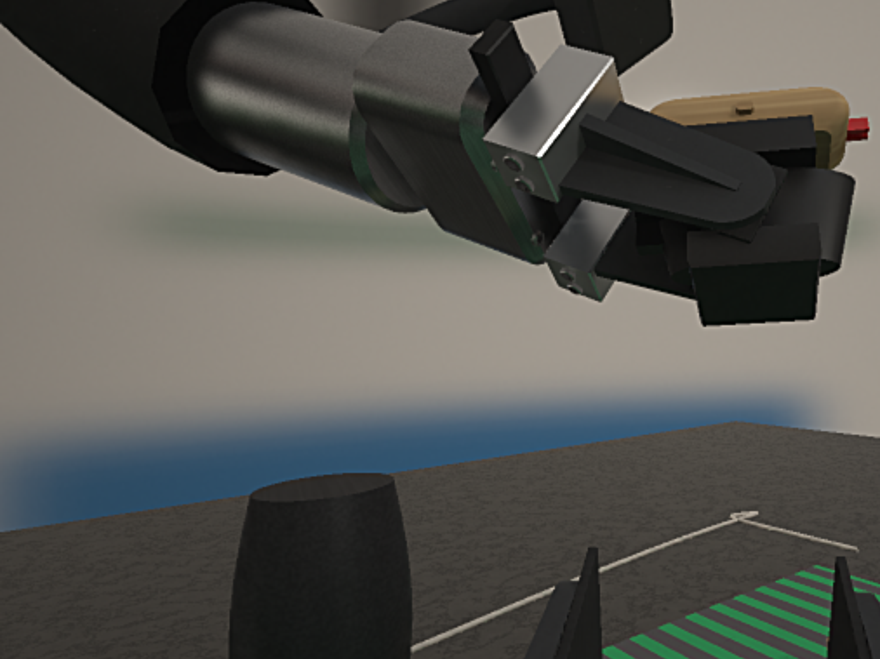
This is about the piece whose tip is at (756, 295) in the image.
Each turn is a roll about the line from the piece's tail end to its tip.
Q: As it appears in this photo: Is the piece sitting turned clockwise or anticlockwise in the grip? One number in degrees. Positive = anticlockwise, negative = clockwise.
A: 0

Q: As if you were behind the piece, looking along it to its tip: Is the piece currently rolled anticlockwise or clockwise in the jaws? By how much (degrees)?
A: 0 deg
